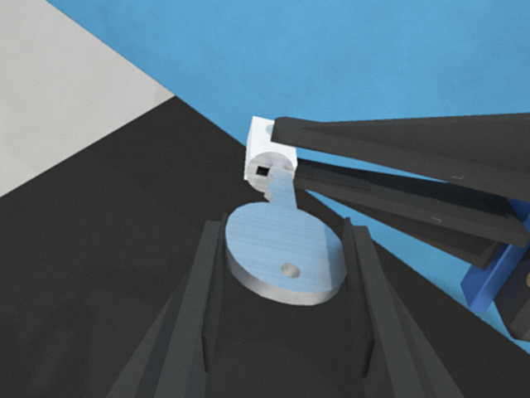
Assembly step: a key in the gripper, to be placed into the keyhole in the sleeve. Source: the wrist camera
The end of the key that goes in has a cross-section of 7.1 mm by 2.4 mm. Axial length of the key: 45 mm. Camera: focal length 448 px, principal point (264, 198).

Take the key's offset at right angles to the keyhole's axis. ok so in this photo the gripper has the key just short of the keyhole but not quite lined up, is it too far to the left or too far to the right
too far to the right

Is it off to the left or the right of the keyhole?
right

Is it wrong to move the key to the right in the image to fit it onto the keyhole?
Yes

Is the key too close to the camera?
Yes.

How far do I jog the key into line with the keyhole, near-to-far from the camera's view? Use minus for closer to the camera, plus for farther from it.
+1 mm

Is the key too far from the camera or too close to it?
Too close to the camera, by 1 mm.

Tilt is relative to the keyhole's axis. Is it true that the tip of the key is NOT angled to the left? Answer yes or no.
no

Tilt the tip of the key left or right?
Right

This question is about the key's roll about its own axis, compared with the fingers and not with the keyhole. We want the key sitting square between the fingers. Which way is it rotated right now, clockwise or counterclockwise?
Right now it's rotated clockwise, by 16°.

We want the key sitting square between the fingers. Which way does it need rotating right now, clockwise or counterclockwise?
It needs rotating counterclockwise, by 16°.
